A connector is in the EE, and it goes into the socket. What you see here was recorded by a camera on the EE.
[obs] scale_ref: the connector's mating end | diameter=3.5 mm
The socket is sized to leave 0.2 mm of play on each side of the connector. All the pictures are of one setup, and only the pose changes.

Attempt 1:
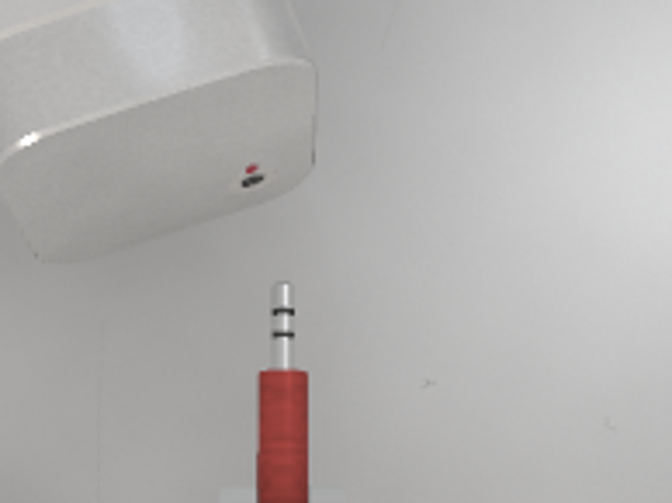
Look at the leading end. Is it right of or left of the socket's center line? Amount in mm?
left, 1 mm
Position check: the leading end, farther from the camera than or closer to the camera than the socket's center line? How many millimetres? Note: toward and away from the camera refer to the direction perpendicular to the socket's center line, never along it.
farther, 2 mm
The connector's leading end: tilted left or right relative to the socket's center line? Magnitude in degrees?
right, 19°
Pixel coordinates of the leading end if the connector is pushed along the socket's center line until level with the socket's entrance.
(247, 187)
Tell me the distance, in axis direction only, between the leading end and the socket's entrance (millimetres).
17 mm

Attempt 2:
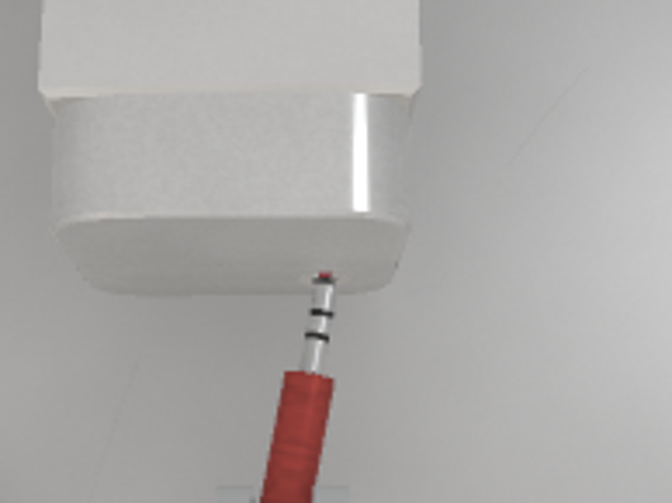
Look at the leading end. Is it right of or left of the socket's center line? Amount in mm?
right, 1 mm
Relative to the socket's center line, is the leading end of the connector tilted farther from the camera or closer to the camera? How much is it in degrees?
0°
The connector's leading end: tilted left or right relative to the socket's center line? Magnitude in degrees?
right, 11°
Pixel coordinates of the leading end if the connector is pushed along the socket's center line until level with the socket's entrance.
(327, 281)
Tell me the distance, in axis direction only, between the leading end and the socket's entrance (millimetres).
0 mm

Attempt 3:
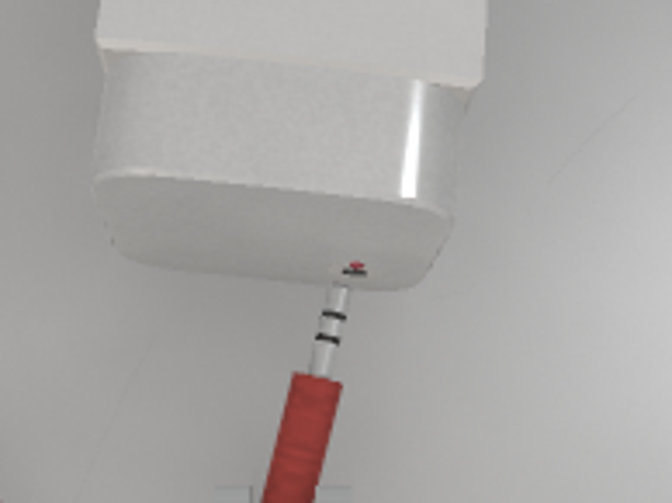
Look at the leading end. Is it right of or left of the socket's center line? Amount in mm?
left, 2 mm
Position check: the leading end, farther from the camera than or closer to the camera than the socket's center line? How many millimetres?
farther, 1 mm
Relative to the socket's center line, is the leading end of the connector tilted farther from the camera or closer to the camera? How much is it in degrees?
closer, 6°
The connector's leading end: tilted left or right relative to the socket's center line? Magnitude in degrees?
right, 8°
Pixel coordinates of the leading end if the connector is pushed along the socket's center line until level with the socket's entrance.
(342, 273)
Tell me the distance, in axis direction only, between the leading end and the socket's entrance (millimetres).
2 mm

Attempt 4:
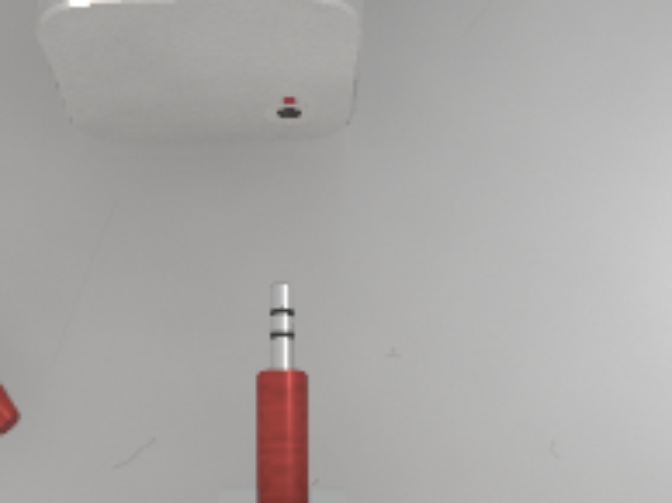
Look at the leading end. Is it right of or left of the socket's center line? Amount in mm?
left, 1 mm
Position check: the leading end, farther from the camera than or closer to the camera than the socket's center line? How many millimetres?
closer, 1 mm
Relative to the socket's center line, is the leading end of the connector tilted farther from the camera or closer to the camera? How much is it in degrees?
0°
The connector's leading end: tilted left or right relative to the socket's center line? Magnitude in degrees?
0°
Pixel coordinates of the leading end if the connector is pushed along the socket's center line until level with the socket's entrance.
(281, 111)
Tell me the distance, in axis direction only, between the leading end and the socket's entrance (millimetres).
29 mm

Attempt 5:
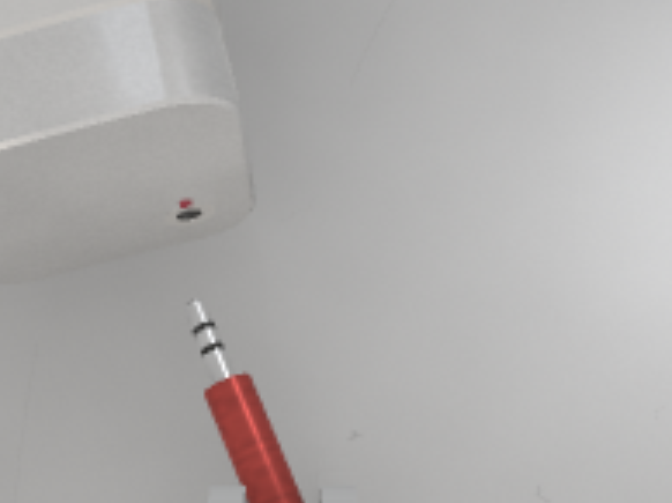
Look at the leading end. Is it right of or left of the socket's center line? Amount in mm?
left, 2 mm
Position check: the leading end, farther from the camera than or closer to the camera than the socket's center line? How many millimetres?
farther, 5 mm
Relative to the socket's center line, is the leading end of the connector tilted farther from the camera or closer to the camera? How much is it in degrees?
0°
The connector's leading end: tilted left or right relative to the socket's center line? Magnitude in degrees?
left, 9°
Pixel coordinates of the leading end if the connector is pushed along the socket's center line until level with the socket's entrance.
(177, 231)
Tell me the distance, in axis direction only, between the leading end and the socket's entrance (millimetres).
12 mm

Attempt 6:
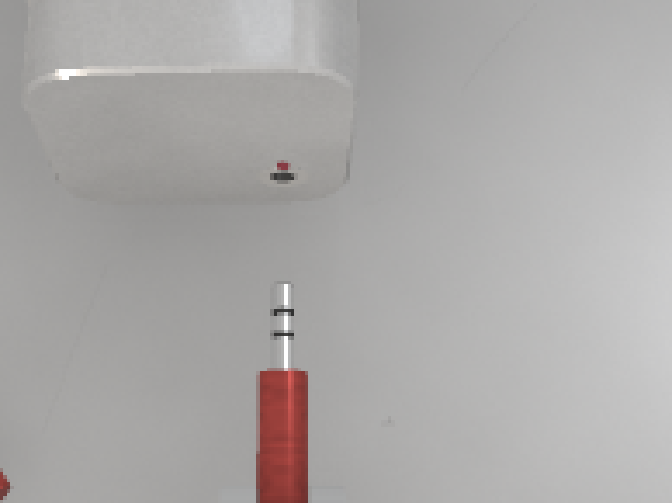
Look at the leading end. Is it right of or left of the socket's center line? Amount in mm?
0 mm
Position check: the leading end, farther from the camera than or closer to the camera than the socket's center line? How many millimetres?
0 mm
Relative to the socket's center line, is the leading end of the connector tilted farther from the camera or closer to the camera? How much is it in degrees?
0°
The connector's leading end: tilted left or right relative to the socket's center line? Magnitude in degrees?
0°
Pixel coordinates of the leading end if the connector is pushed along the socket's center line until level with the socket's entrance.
(283, 176)
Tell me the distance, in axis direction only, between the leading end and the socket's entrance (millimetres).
18 mm

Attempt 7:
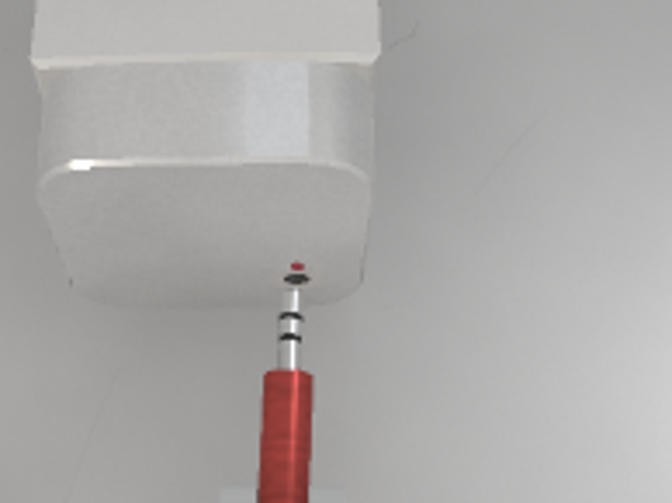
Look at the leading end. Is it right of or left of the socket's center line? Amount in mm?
left, 1 mm
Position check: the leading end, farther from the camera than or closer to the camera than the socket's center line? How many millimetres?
farther, 1 mm
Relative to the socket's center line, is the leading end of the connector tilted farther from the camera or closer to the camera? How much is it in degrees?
closer, 1°
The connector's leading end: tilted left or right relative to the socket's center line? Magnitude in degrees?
right, 2°
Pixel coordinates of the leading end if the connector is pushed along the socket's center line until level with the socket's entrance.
(292, 280)
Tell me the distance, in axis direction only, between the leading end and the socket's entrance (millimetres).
2 mm

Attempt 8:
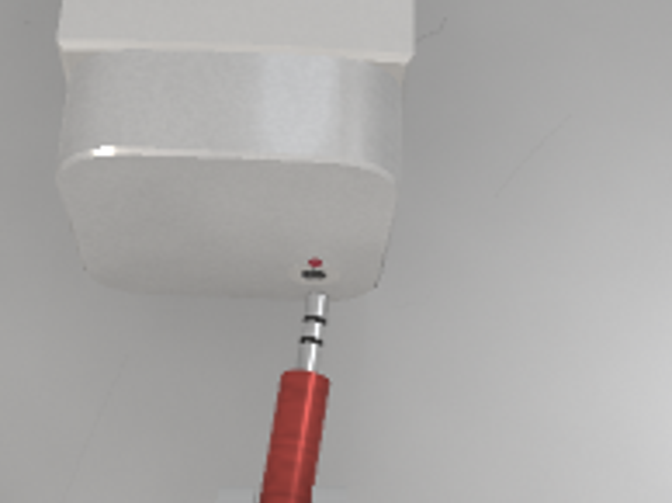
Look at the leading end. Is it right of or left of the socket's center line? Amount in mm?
right, 1 mm
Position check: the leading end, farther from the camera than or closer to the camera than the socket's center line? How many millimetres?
farther, 4 mm
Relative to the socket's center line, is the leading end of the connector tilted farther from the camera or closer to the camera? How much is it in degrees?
farther, 2°
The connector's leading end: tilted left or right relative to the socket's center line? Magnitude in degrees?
right, 7°
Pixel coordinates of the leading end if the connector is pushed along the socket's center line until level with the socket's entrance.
(319, 285)
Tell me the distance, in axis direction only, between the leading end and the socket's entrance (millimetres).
2 mm
